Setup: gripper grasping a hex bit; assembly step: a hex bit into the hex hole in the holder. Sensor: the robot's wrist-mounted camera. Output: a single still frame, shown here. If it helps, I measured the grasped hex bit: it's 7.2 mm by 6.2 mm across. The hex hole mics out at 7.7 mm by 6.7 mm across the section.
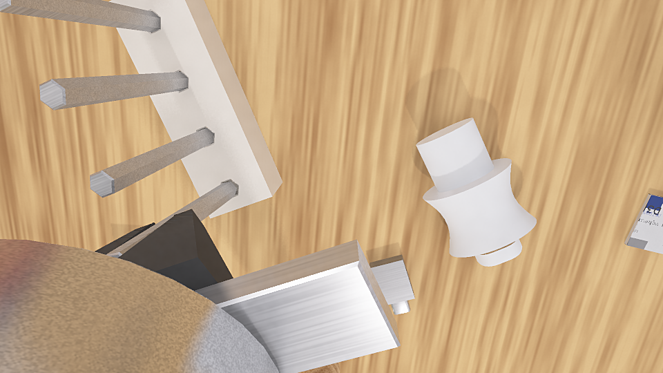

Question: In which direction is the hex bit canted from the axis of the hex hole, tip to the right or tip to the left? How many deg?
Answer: 1° right
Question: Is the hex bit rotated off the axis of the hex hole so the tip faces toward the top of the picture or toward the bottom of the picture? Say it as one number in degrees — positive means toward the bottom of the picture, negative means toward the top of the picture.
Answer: 3
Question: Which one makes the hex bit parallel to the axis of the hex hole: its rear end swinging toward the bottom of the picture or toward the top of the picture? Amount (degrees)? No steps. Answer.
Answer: 3° down
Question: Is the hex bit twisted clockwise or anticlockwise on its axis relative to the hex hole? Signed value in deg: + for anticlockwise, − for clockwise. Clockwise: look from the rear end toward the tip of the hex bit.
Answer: -8
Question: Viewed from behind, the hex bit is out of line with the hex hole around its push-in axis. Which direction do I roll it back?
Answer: Counterclockwise
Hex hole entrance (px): [229, 188]
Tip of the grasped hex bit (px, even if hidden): [229, 189]
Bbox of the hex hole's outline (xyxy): [221, 180, 237, 197]
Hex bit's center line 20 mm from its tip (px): [209, 202]
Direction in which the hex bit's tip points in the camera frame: [0.11, -0.24, 0.97]
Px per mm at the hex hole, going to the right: 2.4
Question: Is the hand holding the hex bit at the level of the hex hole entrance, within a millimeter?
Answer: Yes
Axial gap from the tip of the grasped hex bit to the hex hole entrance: 0 mm
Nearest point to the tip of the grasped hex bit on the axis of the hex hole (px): [229, 189]
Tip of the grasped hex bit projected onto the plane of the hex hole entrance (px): [229, 189]
